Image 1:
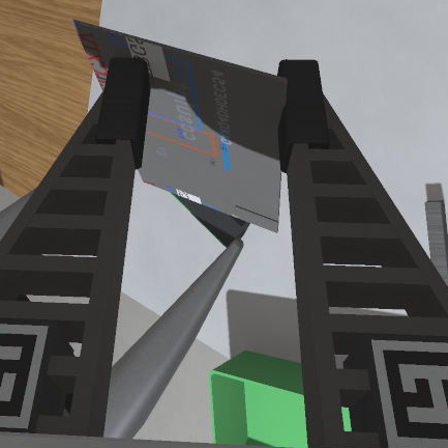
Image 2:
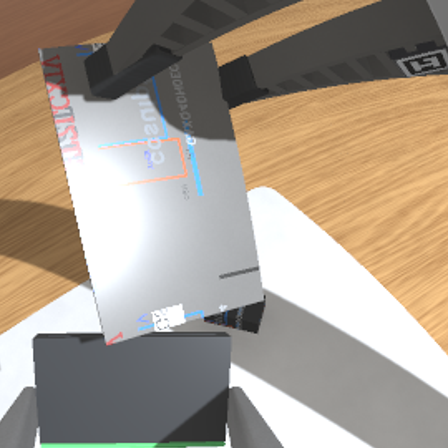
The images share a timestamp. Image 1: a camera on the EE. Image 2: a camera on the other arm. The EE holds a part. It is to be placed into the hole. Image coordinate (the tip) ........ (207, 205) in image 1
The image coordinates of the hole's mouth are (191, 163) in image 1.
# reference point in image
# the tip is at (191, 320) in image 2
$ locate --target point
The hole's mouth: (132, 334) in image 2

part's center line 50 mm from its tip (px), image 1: (190, 132)
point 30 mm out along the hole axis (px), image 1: (196, 129)
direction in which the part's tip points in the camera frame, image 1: [0.14, 0.51, 0.85]
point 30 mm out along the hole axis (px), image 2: (131, 239)
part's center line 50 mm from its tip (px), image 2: (157, 153)
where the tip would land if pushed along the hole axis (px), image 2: (190, 339)
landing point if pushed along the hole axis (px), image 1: (206, 210)

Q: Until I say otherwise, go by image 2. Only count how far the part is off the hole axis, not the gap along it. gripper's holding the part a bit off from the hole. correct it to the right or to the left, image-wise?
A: to the left

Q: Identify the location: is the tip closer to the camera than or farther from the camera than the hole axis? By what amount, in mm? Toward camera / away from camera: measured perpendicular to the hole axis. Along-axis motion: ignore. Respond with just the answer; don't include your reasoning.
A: closer, 8 mm

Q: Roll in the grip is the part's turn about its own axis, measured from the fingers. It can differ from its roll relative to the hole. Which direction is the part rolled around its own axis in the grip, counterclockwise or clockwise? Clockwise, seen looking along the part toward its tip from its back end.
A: clockwise

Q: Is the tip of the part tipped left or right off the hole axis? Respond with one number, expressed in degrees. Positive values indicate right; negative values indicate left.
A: 11

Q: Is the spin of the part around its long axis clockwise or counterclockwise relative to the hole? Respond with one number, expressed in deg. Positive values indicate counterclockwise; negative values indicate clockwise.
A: 20

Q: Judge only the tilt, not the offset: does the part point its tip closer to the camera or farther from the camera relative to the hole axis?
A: farther

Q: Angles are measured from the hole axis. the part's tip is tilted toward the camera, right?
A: no

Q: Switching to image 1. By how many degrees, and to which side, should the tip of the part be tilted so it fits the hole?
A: 11° to the left

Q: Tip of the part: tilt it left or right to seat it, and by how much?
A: Left by 11°
